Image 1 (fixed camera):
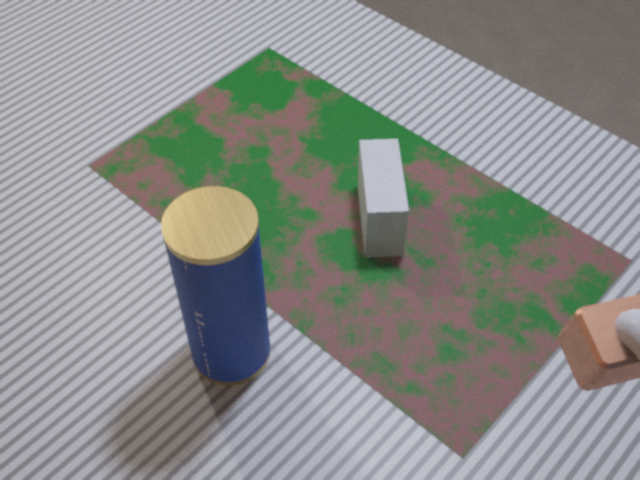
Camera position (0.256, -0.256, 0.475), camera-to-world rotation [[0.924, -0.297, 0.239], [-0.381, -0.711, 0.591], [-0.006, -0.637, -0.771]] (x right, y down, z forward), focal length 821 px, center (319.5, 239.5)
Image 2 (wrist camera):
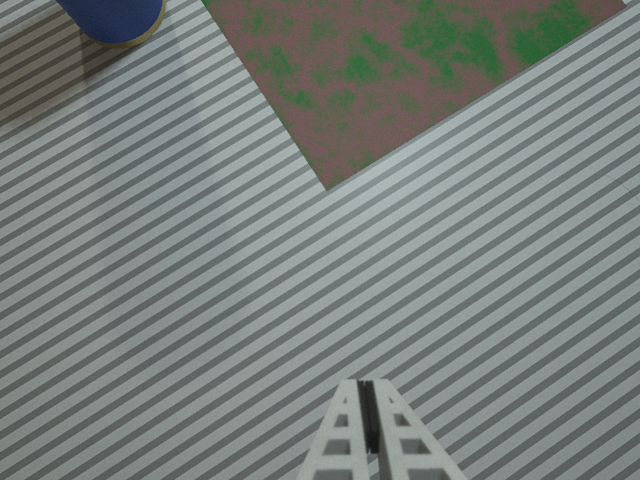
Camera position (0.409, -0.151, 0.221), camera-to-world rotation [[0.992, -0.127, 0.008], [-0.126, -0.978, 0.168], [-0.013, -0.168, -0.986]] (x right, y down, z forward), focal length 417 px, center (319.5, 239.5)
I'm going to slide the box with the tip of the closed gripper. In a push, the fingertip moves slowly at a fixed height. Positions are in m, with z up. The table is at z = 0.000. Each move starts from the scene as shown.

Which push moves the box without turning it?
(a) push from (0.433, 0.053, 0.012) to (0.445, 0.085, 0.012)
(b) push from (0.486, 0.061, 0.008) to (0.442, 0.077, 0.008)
(a)
